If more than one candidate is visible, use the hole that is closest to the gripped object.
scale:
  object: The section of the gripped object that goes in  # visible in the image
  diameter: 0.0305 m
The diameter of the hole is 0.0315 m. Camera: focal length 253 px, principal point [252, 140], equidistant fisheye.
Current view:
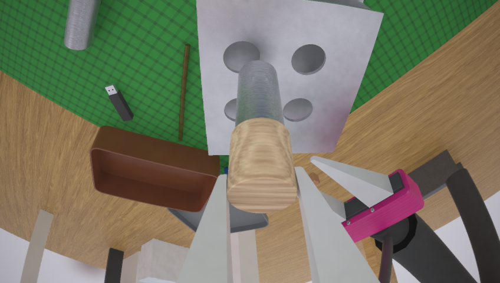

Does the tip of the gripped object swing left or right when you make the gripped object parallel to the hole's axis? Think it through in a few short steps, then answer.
Tip at [257, 75]
50 mm back along its center line: [259, 117]
If it were straight, that would be at [264, 117]
The difference has a component of 5.2 px left
At about 1.56 px/mm, that's 5.2 / 1.56 = 3.3 mm
Its back end leans asin(3.3 / 50) = 4° that way, so its tip points right
Answer: Left
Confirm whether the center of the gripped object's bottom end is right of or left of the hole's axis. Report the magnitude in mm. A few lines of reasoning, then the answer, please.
Tip at [257, 75], hole at [241, 57]
Gap along the axis ≈ 19.8 mm
Pushed straight in, it lands at [255, 63]
Its miss has a component of 12.9 px right
Scale that way ≈ 1.18 px/mm
Offset = 12.9 / 1.18 = 10.9 mm
Answer: Right, 10.9 mm
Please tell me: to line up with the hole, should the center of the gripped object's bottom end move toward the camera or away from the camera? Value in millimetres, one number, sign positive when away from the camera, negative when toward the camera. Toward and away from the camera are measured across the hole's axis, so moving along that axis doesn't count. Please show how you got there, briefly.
Tip at [257, 75], hole at [241, 57]
Gap along the axis ≈ 19.8 mm
Pushed straight in, it lands at [255, 63]
Its miss has a component of 7.2 px away from the camera
Scale that way ≈ 1.02 px/mm
Offset = 7.2 / 1.02 = 7.1 mm
Answer: -7.1
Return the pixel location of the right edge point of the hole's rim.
[260, 55]
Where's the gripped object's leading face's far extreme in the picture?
[259, 89]
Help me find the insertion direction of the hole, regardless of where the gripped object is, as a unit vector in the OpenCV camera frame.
[-0.07, -0.73, 0.68]
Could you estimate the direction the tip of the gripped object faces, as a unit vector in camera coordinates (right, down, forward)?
[-0.01, -0.73, 0.68]
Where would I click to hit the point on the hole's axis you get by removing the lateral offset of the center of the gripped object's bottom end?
[242, 69]
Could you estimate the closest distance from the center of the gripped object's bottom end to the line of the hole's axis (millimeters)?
13.0 mm
